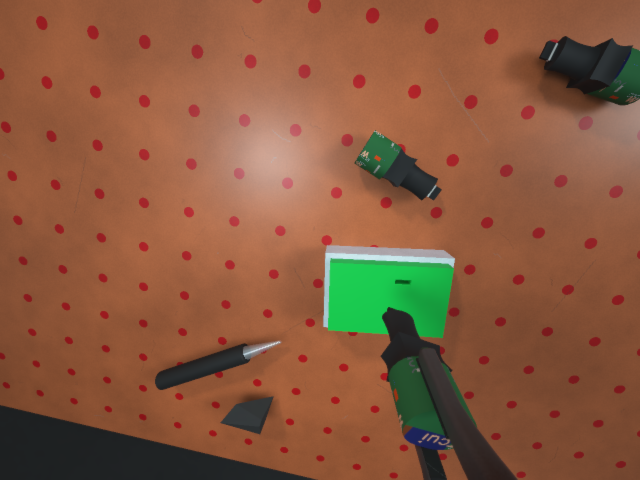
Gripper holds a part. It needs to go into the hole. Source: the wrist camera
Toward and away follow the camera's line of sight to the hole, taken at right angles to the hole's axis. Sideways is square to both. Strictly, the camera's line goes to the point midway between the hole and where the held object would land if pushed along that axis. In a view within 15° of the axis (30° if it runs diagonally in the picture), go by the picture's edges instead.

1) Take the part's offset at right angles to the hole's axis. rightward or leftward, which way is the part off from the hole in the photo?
leftward
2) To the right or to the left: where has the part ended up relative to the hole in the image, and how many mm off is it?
To the left, 9 mm
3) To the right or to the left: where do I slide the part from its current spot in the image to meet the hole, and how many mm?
To the right, 9 mm
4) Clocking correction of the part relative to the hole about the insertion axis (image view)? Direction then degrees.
CCW 22 deg
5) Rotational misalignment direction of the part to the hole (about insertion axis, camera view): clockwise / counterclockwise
clockwise
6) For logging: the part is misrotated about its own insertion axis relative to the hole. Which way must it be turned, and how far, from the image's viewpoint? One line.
counterclockwise 22 degrees
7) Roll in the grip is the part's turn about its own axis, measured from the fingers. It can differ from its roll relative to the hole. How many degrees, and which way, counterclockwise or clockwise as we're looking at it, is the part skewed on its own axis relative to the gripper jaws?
22 degrees clockwise
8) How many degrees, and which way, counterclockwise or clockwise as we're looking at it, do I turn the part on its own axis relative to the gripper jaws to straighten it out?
22 degrees counterclockwise
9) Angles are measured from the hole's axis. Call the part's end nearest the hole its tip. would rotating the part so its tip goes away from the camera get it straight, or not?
yes
